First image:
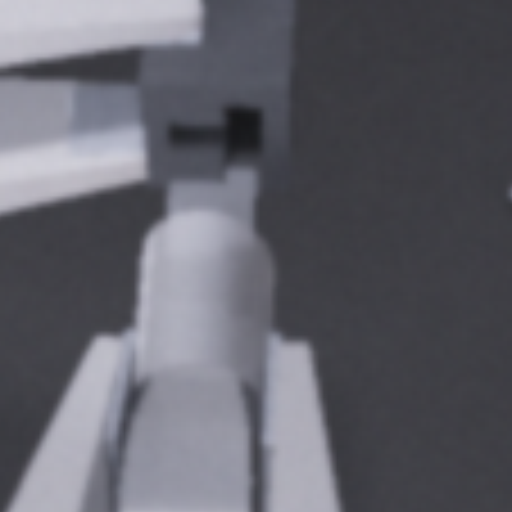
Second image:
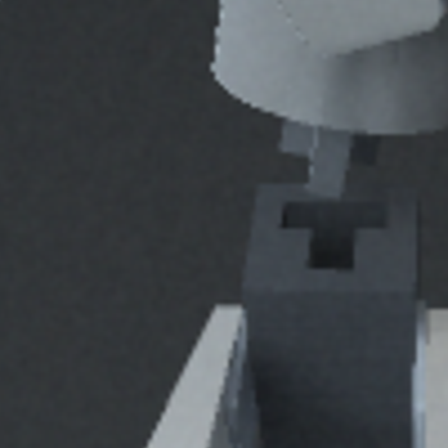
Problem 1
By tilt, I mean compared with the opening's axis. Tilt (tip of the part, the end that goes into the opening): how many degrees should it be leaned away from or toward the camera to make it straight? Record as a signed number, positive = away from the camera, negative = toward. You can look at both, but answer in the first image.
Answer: 11°
